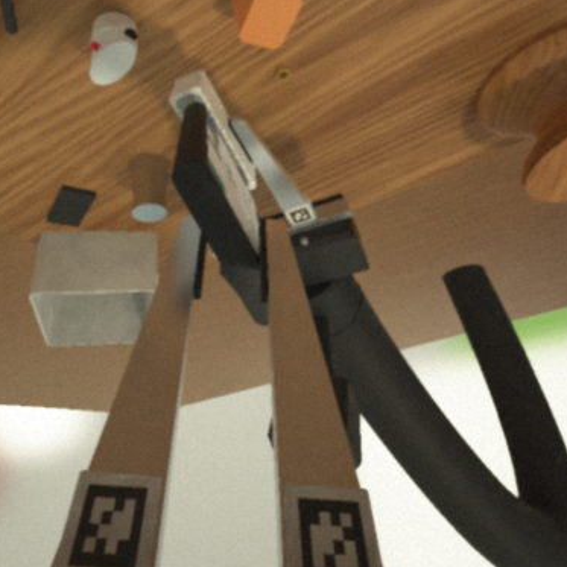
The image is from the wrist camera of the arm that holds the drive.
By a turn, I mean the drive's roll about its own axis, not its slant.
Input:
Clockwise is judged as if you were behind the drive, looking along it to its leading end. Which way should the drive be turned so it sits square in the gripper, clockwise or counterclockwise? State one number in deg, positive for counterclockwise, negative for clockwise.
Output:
-29
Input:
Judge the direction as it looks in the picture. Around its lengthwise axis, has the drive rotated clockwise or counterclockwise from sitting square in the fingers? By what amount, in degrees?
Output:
Counterclockwise, 29°
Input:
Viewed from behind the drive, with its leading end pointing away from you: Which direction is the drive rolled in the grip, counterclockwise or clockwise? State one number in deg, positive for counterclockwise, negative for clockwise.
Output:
+29
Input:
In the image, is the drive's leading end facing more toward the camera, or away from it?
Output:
Away
